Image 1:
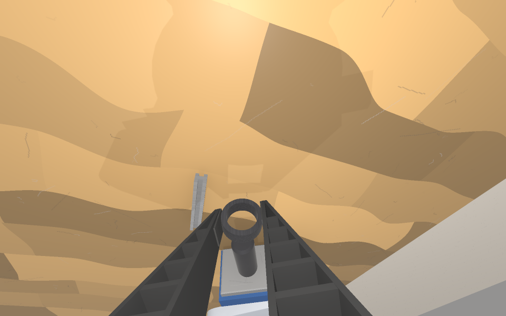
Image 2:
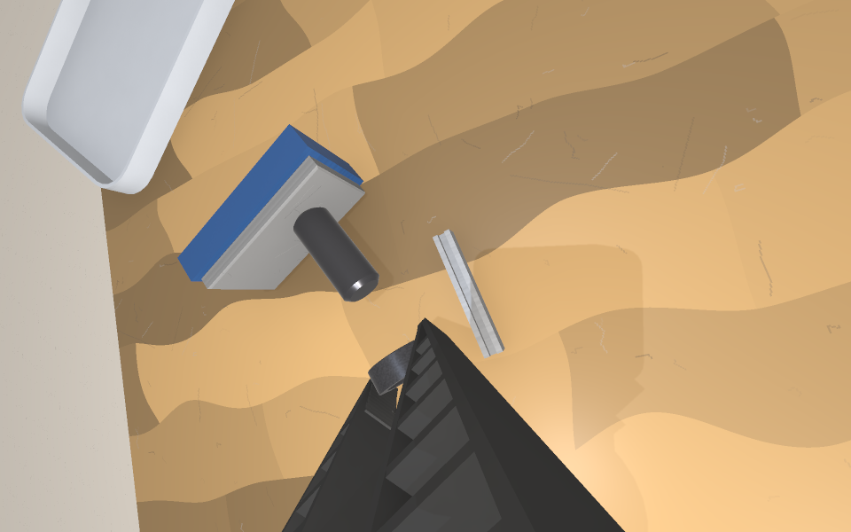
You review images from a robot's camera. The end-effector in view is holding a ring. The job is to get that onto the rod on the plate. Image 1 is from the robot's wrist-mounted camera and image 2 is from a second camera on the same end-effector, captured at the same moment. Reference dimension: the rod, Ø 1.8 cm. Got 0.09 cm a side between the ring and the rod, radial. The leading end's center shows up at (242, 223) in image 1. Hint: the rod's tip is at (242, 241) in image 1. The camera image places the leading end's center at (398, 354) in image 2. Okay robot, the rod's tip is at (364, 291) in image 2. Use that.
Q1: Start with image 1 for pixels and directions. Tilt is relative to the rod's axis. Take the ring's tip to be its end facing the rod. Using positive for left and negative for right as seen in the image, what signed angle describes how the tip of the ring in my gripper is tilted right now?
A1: 6°

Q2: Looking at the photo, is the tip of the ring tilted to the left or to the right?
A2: To the left.

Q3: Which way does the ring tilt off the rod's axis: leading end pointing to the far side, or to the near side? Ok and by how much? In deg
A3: 5° to the far side

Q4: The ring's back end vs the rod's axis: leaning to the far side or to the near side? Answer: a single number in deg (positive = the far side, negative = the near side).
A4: -5
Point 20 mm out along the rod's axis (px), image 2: (393, 328)

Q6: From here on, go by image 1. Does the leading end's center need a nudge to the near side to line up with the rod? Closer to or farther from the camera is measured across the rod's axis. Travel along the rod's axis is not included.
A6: No
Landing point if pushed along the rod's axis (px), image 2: (354, 295)
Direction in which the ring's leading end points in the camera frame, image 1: [-0.04, 0.75, 0.66]
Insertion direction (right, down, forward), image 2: [-0.62, -0.73, 0.27]
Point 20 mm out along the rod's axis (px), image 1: (239, 226)
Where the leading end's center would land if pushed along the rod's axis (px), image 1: (246, 246)
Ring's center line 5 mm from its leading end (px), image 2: (404, 365)
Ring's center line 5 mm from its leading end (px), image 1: (242, 219)
